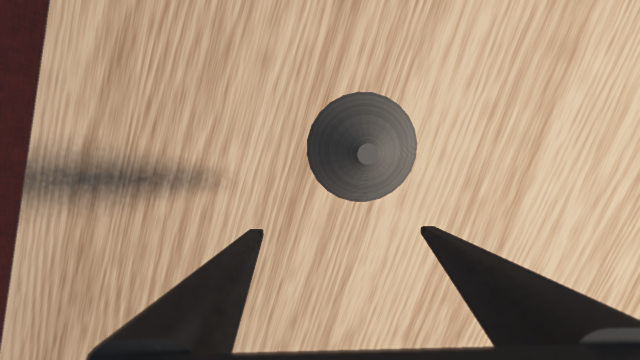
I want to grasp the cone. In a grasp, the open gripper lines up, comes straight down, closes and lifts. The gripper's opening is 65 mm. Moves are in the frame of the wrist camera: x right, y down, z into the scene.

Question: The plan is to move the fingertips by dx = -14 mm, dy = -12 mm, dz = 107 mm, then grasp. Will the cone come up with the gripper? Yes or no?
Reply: No
